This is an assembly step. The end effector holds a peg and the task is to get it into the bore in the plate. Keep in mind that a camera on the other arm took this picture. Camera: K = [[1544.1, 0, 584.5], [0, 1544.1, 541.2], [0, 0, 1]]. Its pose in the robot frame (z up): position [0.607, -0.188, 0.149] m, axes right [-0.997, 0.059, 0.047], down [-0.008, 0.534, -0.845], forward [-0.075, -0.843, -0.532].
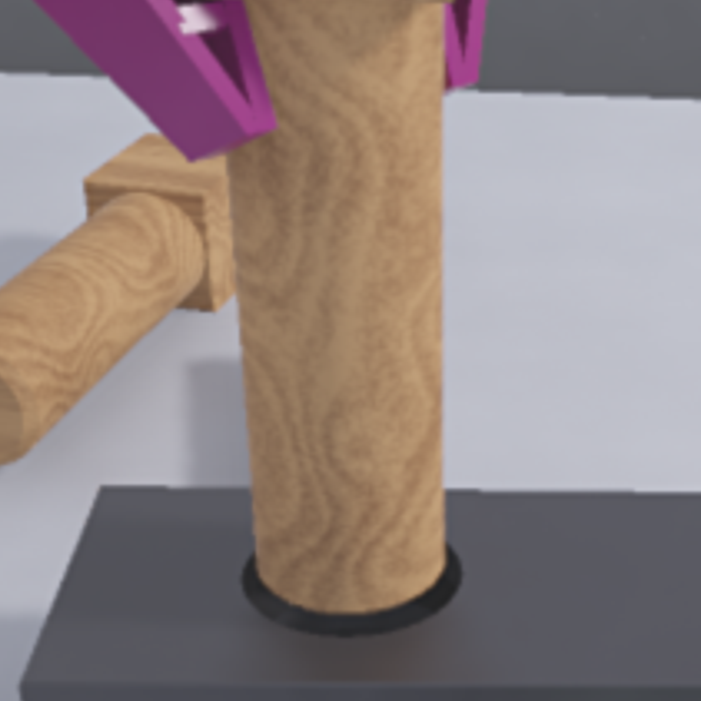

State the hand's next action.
It's lined up and straight, so push it straight in.

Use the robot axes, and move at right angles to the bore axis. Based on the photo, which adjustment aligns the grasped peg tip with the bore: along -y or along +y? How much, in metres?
0.001 m -y

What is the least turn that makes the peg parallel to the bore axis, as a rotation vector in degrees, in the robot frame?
[0, 0, 0]

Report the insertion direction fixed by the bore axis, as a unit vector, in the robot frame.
[0.00, 0.00, -1.00]
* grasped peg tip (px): (351, 570)
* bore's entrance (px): (353, 573)
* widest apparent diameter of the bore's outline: 221 px
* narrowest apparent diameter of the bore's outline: 120 px
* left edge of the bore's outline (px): (241, 577)
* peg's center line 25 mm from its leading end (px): (345, 413)
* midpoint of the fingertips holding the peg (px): (337, 121)
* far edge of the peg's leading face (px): (350, 530)
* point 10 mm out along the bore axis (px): (350, 513)
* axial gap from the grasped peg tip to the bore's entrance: 0.001 m
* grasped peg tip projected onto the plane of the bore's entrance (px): (352, 577)
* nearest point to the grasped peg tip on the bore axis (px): (352, 566)
